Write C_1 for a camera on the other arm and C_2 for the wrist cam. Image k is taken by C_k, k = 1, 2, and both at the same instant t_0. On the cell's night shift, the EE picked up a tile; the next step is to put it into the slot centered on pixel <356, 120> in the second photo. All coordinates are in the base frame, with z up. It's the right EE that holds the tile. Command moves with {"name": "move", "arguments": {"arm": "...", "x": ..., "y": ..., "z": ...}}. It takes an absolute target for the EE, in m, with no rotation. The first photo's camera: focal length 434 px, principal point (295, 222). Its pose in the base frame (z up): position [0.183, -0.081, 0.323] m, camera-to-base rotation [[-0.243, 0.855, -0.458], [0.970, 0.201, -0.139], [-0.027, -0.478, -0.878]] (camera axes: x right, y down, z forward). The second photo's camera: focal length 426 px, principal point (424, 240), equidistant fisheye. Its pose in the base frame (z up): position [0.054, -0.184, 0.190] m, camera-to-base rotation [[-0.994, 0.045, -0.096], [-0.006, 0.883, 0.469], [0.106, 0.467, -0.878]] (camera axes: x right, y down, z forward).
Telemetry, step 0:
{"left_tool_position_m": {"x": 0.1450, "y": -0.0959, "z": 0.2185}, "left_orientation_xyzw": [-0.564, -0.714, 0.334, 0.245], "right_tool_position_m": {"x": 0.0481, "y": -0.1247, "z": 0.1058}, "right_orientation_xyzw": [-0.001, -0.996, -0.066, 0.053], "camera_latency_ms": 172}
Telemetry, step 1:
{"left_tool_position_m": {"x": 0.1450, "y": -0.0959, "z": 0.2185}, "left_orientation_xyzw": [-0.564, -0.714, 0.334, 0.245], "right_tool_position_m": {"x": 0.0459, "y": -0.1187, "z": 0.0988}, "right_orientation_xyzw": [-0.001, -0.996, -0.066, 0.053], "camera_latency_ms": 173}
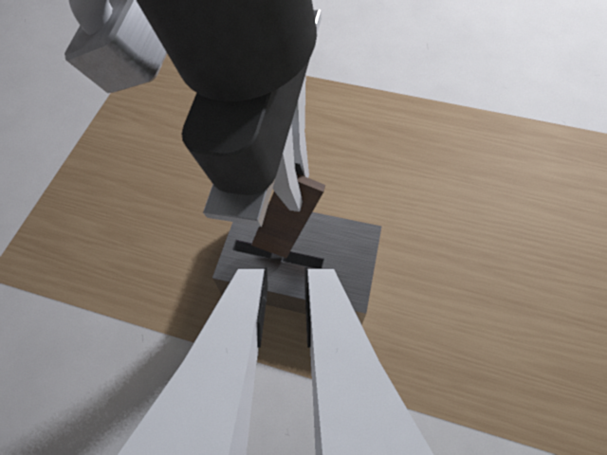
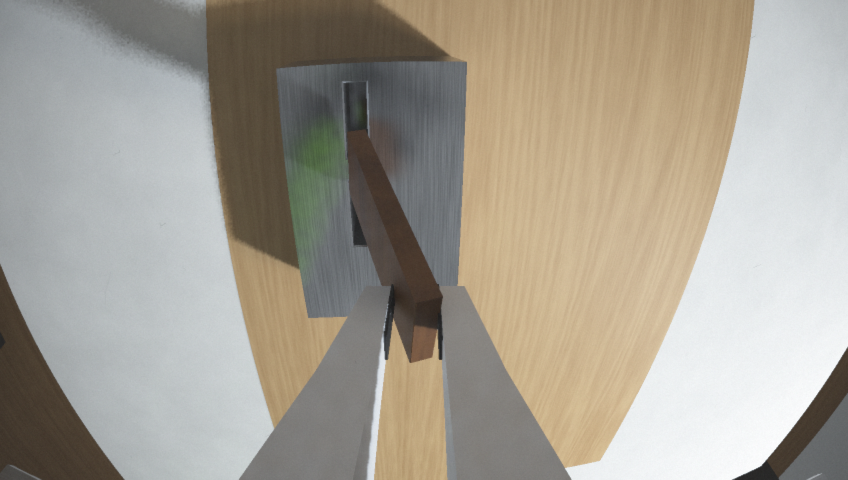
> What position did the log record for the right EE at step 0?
{"x": 0.0481, "y": -0.1247, "z": 0.1058}
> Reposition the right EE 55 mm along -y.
{"name": "move", "arguments": {"arm": "right", "x": 0.0459, "y": -0.1737, "z": 0.0988}}
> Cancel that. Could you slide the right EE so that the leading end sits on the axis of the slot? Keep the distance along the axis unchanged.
{"name": "move", "arguments": {"arm": "right", "x": 0.0459, "y": -0.1324, "z": 0.0988}}
